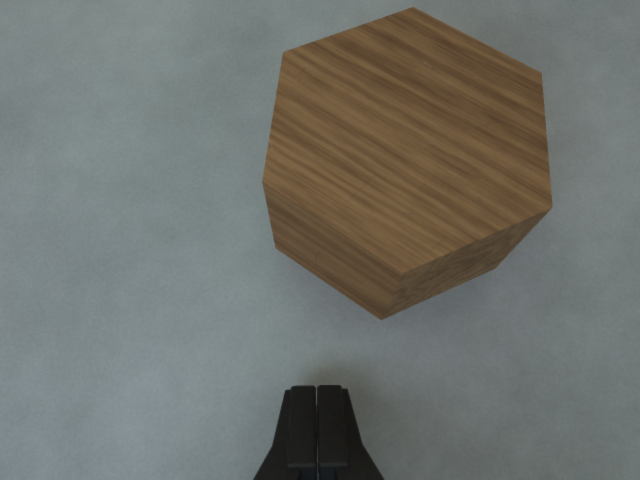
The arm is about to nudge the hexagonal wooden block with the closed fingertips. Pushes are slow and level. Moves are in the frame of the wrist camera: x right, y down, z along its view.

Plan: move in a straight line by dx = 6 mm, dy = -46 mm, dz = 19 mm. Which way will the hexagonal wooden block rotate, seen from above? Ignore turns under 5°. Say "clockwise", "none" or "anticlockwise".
clockwise

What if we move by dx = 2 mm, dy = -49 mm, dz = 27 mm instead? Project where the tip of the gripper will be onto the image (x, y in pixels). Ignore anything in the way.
(322, 227)

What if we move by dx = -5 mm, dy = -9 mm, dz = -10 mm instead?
(294, 388)
